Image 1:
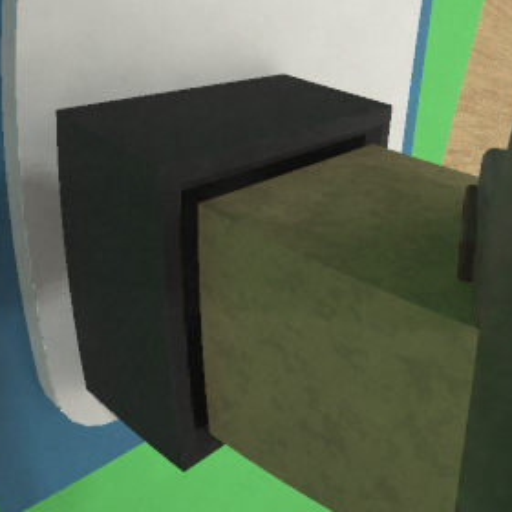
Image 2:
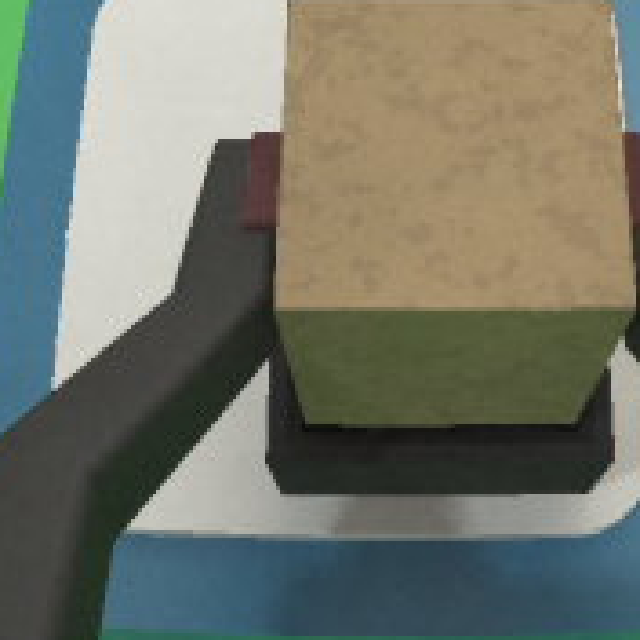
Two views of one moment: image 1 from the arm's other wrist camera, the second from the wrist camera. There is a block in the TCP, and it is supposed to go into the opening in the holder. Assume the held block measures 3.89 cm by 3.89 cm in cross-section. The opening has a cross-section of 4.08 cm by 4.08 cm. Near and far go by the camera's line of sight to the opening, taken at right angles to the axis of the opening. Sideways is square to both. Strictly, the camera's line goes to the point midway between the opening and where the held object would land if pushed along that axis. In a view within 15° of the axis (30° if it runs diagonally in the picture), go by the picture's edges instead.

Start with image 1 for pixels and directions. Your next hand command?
It's lined up and straight, so push it straight in.
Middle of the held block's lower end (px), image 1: (290, 283)
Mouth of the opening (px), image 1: (290, 282)
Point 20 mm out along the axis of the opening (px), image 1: (397, 332)
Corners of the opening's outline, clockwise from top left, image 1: (190, 196), (375, 136), (356, 333), (204, 437)
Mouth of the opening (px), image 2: (439, 297)
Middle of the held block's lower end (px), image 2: (439, 299)
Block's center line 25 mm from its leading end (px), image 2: (445, 235)
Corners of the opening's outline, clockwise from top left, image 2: (307, 173), (567, 173), (581, 428), (299, 430)
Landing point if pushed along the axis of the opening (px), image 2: (439, 299)
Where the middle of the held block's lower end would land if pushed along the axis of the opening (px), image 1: (289, 282)

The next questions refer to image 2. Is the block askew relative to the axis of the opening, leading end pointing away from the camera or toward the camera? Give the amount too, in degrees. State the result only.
0 degrees
